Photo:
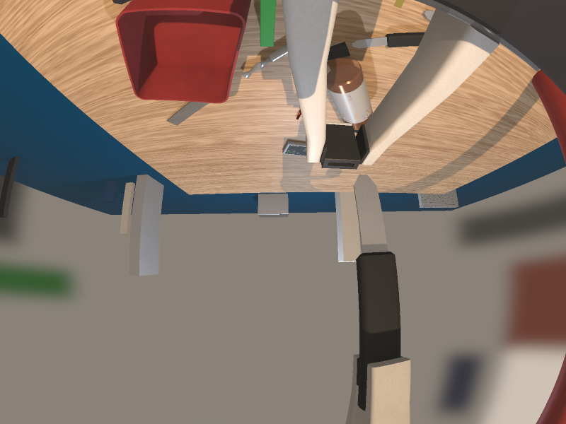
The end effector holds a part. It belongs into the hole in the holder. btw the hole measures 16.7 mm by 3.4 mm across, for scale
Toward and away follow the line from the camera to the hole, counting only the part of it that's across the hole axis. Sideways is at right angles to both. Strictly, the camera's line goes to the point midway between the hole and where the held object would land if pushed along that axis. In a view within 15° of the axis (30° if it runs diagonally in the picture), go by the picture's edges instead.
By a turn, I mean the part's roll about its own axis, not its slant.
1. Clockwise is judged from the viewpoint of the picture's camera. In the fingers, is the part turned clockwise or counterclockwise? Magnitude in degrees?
0°
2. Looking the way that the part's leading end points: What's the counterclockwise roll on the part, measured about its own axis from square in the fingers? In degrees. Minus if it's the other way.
0
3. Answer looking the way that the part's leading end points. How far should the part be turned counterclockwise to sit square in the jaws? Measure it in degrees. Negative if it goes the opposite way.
0
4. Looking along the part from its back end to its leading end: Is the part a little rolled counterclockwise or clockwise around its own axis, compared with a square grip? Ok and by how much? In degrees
0°
